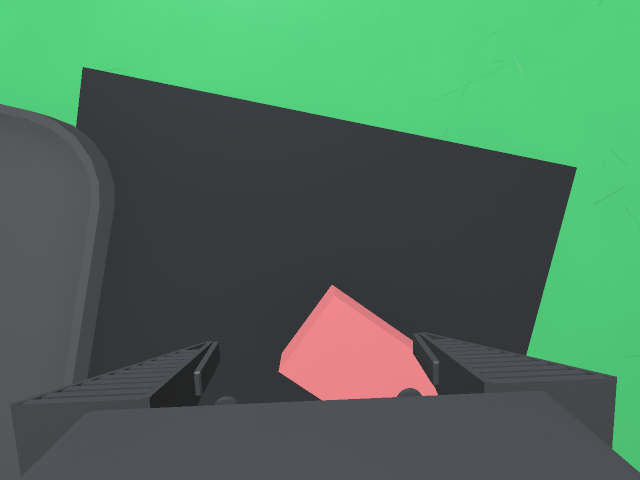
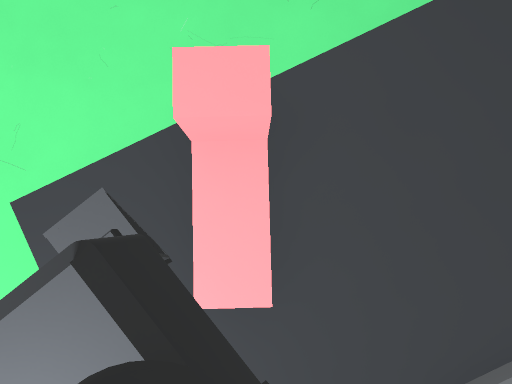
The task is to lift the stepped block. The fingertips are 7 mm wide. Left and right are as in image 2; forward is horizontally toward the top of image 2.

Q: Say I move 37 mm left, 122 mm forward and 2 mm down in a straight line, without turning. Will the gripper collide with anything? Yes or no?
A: Yes
